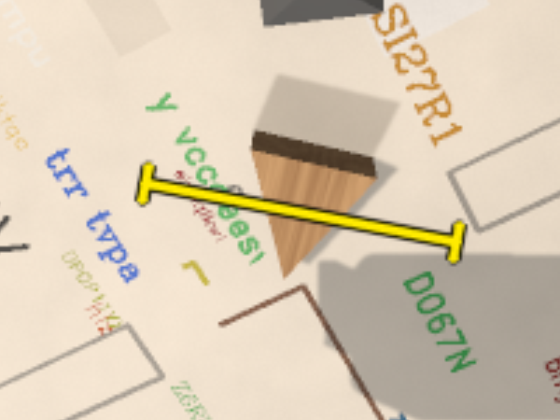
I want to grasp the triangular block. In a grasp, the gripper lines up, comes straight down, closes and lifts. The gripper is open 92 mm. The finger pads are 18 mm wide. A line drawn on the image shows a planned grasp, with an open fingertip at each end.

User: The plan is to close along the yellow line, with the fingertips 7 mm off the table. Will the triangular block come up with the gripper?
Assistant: Yes
